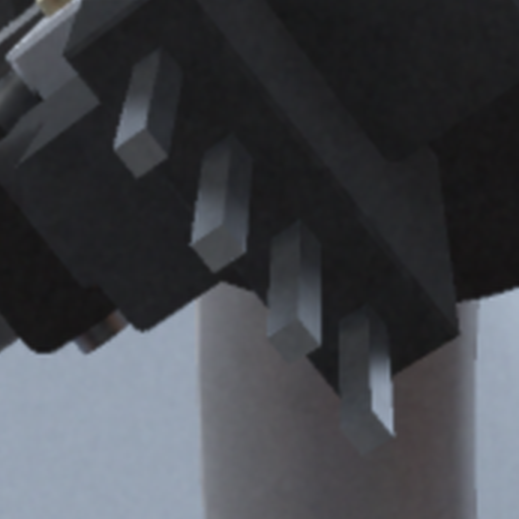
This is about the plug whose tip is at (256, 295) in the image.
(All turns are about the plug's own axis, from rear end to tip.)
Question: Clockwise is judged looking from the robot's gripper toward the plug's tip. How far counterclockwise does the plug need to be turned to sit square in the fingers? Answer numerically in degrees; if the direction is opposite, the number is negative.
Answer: -1

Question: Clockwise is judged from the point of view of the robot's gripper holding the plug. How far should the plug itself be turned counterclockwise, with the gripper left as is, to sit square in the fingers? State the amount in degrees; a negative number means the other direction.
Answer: -1

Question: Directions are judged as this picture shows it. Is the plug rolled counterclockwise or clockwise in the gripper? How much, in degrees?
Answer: clockwise, 1 degree
